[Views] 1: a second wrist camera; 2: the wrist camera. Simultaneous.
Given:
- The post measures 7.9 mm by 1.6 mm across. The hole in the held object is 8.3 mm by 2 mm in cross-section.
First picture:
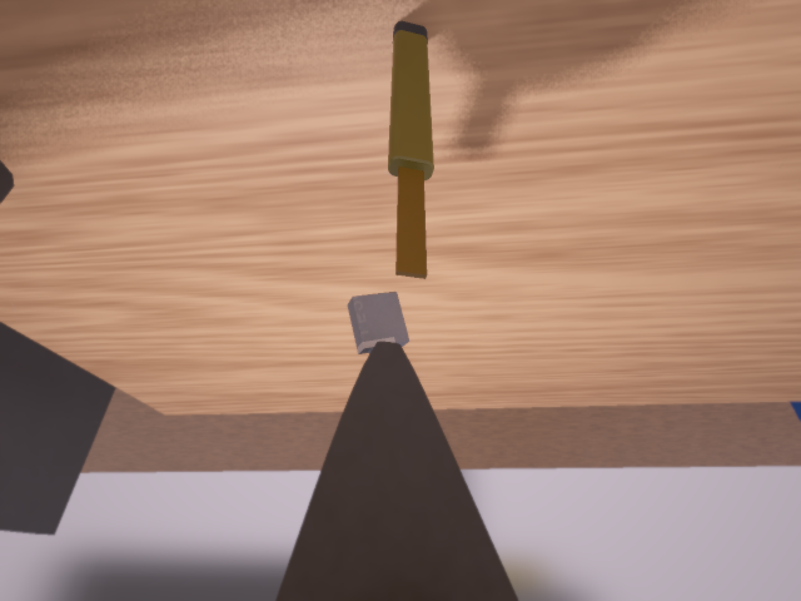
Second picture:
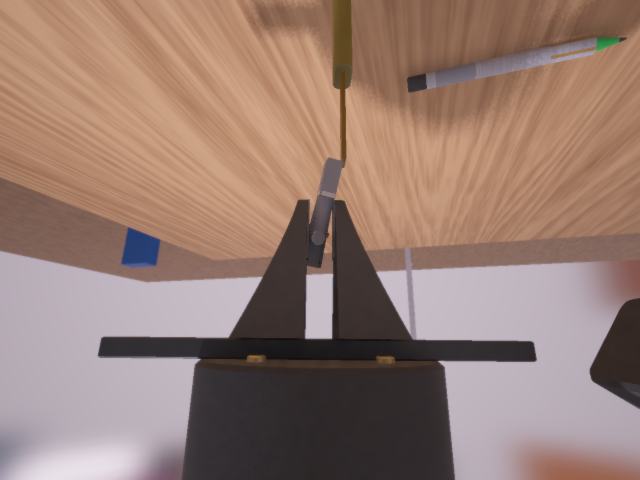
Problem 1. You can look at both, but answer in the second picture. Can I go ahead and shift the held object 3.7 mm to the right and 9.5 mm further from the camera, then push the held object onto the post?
No. Tilt the held object's rear end 13 degrees to the right and 17 degrees nearer to the camera, pivoting on its leading end. Roll it 6 degrees anticlockwise, as seen from its rear end. Then make that move, and guide it straight on.

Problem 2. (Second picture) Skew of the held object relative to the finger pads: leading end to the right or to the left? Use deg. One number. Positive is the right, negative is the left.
12

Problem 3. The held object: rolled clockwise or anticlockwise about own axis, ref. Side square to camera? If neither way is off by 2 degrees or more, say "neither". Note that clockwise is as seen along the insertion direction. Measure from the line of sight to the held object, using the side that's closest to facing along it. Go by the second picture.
Clockwise
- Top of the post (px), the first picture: (411, 276)
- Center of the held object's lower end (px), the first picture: (371, 297)
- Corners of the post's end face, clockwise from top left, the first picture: (397, 272), (427, 276), (425, 279), (395, 275)
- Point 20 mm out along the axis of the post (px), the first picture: (411, 346)
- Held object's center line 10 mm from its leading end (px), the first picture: (381, 335)
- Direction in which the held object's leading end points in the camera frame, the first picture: [-0.24, -0.92, 0.30]
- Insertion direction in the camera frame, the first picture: [0.01, -0.83, 0.56]
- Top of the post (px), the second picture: (343, 163)
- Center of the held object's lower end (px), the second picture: (333, 162)
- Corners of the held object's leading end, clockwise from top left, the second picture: (327, 156), (343, 160), (338, 167), (324, 163)
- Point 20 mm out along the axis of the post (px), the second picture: (343, 210)
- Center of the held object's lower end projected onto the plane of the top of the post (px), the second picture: (333, 150)
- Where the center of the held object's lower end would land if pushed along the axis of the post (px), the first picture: (372, 281)

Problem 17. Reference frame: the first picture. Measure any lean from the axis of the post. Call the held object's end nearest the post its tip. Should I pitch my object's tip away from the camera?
Yes.

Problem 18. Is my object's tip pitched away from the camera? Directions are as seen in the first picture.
No.
